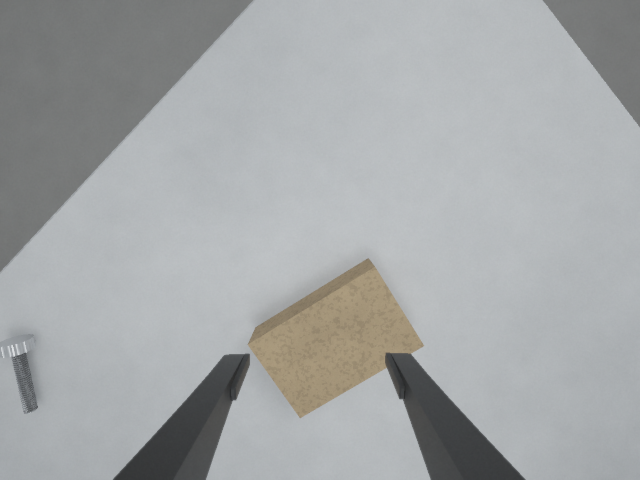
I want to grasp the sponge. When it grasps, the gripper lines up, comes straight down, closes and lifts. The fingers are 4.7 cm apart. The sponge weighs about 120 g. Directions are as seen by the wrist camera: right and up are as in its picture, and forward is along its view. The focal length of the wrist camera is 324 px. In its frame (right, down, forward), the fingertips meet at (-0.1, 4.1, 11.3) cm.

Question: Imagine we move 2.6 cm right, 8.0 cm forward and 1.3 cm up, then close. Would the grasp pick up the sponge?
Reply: No
